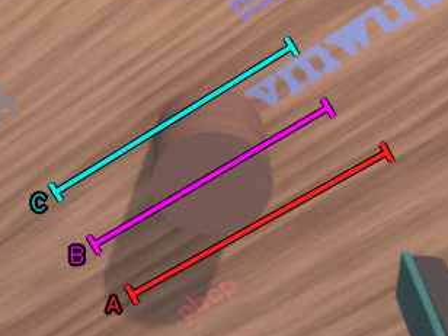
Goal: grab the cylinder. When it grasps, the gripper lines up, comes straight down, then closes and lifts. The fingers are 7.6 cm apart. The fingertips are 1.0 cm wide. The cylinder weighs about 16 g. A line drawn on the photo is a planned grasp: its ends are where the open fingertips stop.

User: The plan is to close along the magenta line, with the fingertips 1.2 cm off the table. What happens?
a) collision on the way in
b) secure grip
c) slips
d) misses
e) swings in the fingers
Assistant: b
